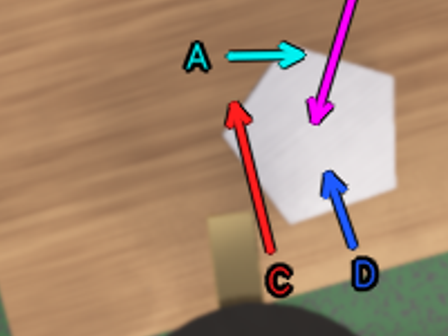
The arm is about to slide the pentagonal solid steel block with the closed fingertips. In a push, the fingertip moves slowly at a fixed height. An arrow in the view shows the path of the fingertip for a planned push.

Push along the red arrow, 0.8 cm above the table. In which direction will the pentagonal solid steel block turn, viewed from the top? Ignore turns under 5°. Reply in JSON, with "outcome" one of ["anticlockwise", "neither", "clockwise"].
{"outcome": "clockwise"}
